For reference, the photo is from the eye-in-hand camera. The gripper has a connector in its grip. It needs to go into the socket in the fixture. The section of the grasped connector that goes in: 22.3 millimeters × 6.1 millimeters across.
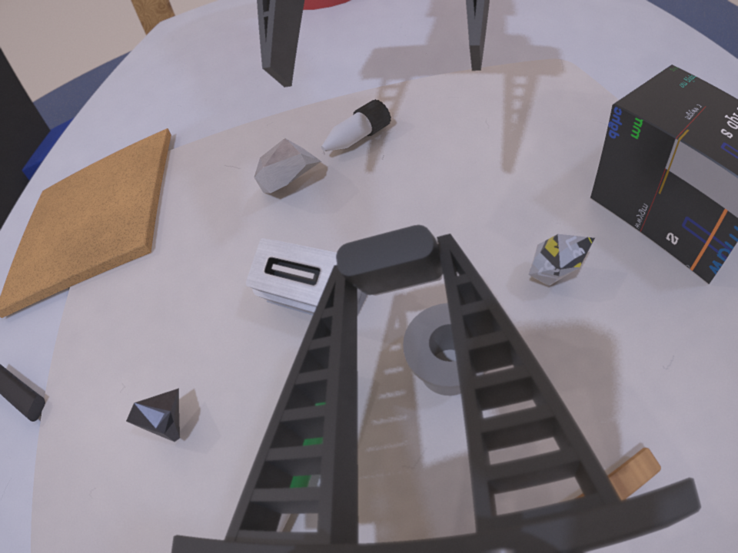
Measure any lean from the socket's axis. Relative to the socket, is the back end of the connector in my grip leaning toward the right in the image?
Yes

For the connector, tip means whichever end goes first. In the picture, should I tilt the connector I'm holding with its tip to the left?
No

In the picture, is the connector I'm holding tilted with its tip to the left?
Yes

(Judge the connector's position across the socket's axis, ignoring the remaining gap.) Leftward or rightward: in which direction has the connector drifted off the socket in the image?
Rightward

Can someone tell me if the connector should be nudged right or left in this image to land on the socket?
It should be nudged left.

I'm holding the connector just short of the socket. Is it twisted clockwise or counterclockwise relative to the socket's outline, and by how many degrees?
Counterclockwise, 26.8 degrees.

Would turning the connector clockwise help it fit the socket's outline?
Yes.

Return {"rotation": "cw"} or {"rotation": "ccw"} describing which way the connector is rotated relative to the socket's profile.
{"rotation": "ccw"}

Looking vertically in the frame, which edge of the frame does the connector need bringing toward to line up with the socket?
The top edge
